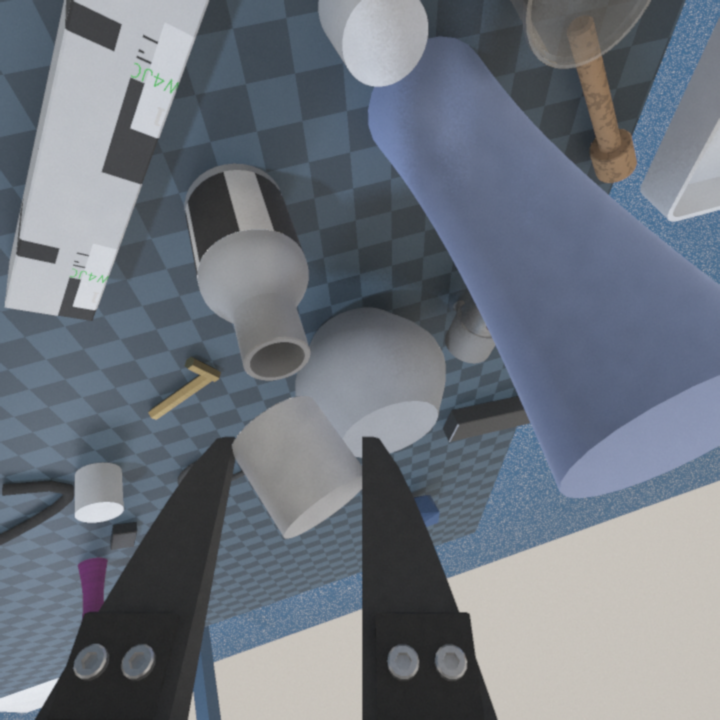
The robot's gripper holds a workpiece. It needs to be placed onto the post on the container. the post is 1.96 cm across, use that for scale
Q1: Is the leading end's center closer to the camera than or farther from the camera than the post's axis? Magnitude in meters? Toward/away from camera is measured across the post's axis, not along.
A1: Closer, 0.0059 m

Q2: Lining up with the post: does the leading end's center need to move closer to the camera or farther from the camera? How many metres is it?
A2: Farther, 0.0059 m

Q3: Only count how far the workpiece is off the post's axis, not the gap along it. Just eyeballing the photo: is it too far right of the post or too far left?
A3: It's too far left.

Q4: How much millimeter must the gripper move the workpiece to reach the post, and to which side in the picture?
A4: 5.4 mm to the right

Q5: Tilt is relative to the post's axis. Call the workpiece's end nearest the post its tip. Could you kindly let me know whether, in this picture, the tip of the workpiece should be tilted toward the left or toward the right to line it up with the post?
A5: The tip should be tilted toward the right.

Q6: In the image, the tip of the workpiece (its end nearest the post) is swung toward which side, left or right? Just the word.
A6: left

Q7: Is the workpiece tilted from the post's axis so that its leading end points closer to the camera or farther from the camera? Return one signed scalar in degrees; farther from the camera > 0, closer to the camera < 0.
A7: -9

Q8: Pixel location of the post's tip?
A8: (277, 360)

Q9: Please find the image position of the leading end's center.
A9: (274, 426)

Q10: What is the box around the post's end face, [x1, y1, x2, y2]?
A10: [243, 337, 310, 381]

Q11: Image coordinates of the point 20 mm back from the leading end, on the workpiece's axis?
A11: (317, 491)

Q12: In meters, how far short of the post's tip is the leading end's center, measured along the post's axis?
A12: 0.0243 m

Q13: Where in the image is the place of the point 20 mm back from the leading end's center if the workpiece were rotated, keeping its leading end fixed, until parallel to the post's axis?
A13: (292, 499)

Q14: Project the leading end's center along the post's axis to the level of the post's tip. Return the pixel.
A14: (255, 352)
